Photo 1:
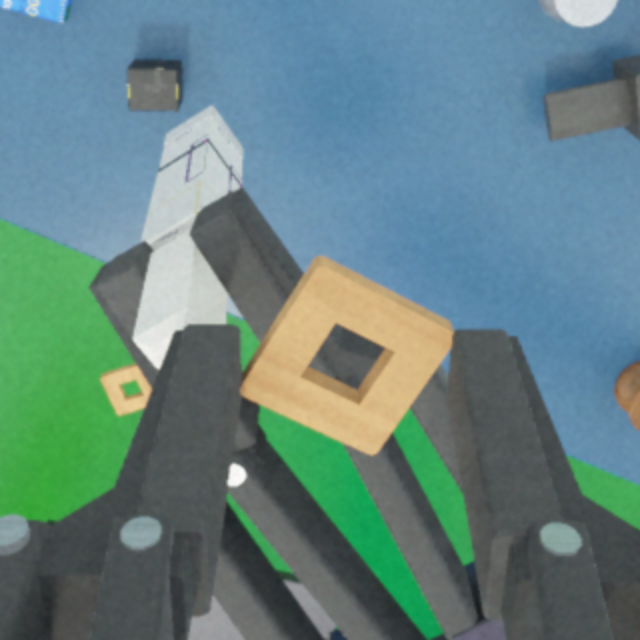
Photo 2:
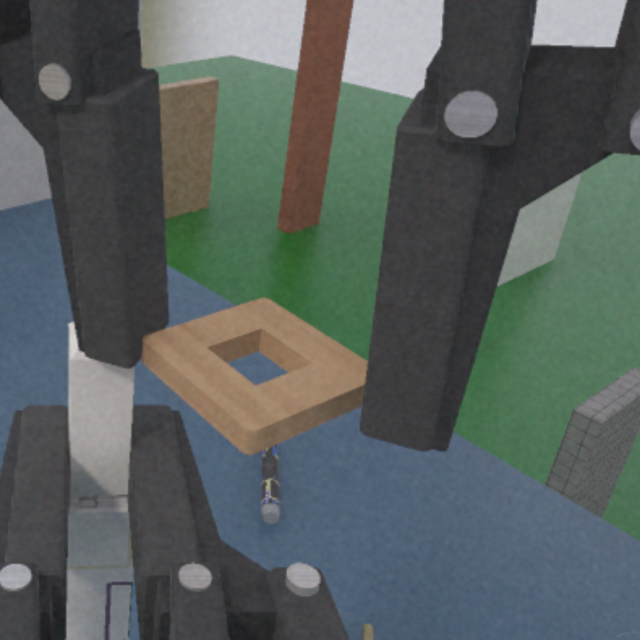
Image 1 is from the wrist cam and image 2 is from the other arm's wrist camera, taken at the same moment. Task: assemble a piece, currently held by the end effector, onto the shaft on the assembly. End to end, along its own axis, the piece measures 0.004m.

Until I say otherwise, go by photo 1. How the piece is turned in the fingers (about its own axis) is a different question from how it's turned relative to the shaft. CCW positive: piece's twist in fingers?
-29.4°
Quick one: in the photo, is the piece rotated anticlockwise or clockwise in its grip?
It's rotated clockwise in its grip.
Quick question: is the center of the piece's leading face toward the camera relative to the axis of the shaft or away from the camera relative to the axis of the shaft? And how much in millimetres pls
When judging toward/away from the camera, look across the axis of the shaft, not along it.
away, 1 mm
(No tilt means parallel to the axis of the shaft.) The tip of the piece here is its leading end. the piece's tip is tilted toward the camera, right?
no
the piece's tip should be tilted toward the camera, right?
yes
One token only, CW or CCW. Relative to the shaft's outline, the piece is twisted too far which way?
CCW
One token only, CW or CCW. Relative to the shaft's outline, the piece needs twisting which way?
CW
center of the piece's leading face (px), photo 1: [345, 350]
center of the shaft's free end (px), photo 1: [178, 352]
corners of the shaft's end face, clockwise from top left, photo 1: [149, 348], [183, 327], [207, 356], [173, 377]
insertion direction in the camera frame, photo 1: [-0.10, -0.37, 0.92]
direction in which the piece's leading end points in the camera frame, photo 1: [-0.08, -0.34, 0.94]
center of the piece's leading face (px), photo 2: [255, 379]
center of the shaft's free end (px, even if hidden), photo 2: [101, 330]
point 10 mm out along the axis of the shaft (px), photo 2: [102, 280]
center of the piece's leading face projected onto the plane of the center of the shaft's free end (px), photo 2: [255, 383]
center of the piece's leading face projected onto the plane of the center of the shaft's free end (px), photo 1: [345, 347]
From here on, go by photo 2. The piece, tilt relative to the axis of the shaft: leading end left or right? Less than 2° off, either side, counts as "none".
none
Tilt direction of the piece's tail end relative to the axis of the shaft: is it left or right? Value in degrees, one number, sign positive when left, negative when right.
0.6
